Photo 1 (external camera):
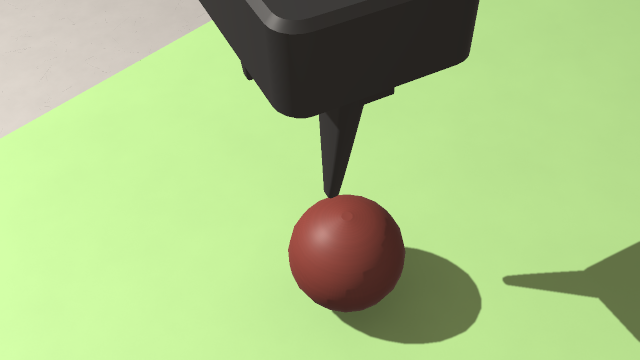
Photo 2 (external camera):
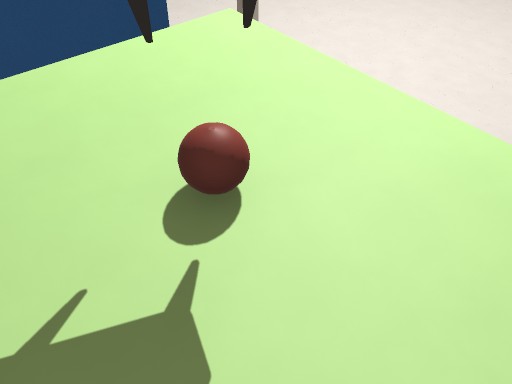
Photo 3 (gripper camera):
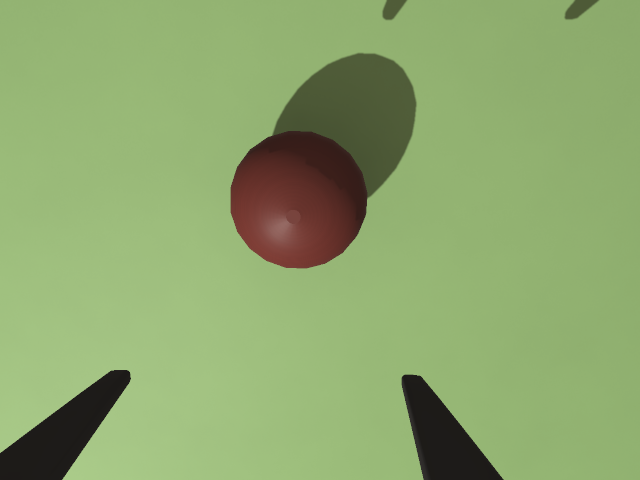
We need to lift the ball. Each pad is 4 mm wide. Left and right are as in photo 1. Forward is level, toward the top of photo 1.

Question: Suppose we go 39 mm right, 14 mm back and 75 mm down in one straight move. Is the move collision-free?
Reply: No
